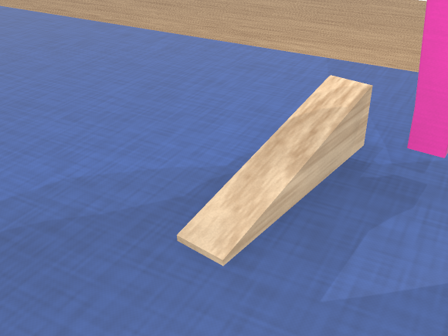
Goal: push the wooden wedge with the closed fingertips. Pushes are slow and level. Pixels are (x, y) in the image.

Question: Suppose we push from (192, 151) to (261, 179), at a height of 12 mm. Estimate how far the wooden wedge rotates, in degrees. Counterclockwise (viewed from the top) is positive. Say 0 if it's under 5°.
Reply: 19
